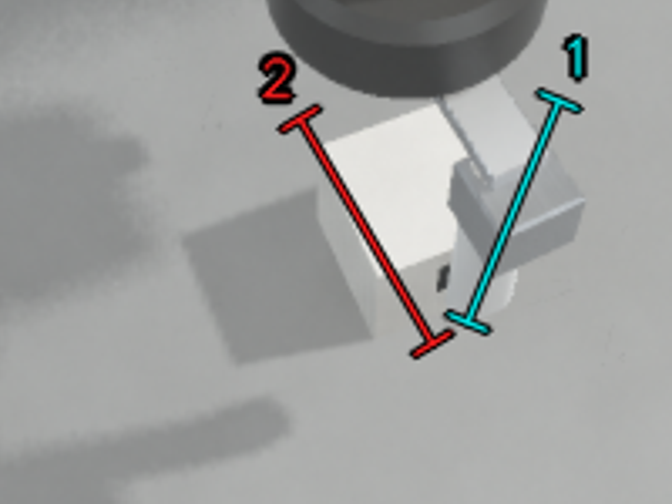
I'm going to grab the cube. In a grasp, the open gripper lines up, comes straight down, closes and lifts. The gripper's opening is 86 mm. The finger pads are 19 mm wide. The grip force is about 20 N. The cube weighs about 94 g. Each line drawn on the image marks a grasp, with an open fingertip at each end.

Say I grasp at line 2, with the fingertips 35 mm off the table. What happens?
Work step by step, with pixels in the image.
Open fingertips: (300, 119) and (432, 343)
Way in: clear.
The fingers overlap it by 12 mm from their tips.
Width at the pads: 47 mm
Once gripped, the pads press on it head-on.
Weight: about 94 g
Center of mass: (415, 219), 19 mm horizontally from the middle of where it's gripped
The pads can hold that.
Answer: It's held firmly, and lifts cleanly.
